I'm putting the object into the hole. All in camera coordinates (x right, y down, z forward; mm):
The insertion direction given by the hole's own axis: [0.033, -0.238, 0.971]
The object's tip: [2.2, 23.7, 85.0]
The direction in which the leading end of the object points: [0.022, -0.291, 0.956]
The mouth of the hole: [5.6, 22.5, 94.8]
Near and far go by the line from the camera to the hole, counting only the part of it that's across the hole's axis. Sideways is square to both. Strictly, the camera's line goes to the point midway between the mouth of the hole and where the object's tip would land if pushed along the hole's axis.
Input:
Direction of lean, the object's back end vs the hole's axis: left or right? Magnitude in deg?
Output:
1 degree right

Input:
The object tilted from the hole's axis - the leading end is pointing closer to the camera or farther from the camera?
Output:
Closer

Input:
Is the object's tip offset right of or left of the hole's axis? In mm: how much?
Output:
2.9 mm left

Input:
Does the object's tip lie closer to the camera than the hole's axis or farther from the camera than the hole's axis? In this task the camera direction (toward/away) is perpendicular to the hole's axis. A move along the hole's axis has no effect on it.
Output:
Closer
